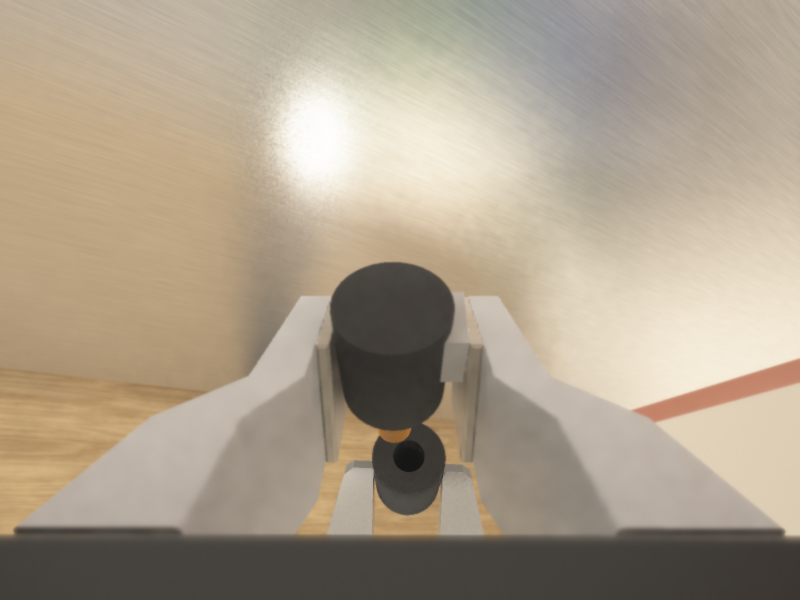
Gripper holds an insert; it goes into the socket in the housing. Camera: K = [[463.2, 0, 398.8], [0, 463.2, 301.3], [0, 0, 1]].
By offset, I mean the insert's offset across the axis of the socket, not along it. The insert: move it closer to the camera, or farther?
Closer
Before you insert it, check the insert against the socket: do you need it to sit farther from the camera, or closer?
Closer
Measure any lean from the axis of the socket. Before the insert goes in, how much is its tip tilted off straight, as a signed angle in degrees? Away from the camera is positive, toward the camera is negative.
-7°
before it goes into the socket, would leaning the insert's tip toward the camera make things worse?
yes
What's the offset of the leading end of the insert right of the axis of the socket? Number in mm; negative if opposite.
-3.4
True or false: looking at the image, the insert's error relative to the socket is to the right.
False
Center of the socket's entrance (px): [408, 455]
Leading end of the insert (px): [394, 427]
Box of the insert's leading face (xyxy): [377, 412, 410, 443]
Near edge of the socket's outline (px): [408, 472]
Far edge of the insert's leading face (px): [394, 412]
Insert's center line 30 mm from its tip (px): [392, 342]
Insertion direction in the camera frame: [0.00, 0.58, 0.82]
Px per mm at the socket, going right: 4.2
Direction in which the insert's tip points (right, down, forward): [0.00, 0.68, 0.74]
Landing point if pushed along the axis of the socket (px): [394, 447]
